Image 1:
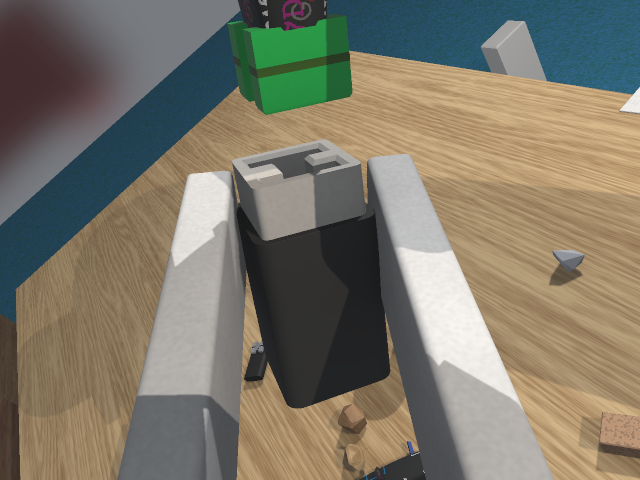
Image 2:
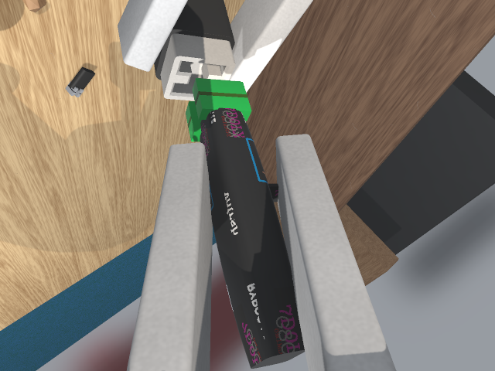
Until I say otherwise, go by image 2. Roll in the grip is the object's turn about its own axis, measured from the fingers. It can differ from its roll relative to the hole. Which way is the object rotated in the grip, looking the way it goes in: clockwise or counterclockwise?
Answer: clockwise

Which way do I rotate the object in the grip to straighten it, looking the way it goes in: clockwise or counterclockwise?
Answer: counterclockwise

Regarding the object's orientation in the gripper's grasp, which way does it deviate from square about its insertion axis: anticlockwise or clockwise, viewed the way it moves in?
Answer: Clockwise

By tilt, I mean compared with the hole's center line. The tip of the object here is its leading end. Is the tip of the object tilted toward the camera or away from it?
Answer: away

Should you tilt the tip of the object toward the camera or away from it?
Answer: toward

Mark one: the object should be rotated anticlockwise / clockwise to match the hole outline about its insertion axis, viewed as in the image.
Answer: clockwise

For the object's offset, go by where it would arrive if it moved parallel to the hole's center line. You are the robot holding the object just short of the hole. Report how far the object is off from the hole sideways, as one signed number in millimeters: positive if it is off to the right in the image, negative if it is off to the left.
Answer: +3.1 mm

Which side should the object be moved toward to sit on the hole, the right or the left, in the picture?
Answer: left

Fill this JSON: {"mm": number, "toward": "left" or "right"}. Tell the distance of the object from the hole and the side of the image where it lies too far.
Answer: {"mm": 3.1, "toward": "right"}

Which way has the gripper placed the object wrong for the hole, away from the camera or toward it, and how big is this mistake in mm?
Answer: Toward the camera, 6.8 mm.

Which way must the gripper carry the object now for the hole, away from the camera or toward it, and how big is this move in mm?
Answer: Away from the camera, 6.8 mm.
